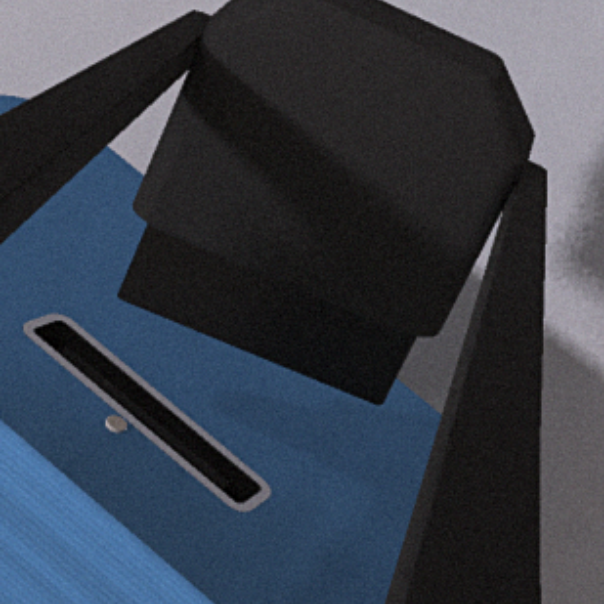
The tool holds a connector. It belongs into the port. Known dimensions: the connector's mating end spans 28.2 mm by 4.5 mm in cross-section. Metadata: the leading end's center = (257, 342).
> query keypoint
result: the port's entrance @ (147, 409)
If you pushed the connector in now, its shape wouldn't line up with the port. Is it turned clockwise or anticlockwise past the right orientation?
It's turned anticlockwise past it.
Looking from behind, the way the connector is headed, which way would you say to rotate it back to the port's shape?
Clockwise.
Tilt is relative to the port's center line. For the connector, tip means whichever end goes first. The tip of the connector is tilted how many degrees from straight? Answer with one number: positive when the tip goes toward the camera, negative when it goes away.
-8°
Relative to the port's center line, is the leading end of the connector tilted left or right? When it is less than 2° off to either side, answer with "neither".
right
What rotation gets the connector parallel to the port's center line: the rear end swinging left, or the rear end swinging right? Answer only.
right
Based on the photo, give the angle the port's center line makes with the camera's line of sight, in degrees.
58°
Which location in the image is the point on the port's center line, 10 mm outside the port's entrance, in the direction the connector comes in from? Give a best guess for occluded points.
(198, 332)
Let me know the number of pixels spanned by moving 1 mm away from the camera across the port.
5.9
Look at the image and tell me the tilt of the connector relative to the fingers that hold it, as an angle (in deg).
90°
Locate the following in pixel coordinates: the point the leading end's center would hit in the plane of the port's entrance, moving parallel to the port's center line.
(192, 438)
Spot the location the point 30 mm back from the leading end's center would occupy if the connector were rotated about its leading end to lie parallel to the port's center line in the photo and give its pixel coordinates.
(418, 103)
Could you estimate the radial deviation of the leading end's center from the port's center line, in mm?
5 mm
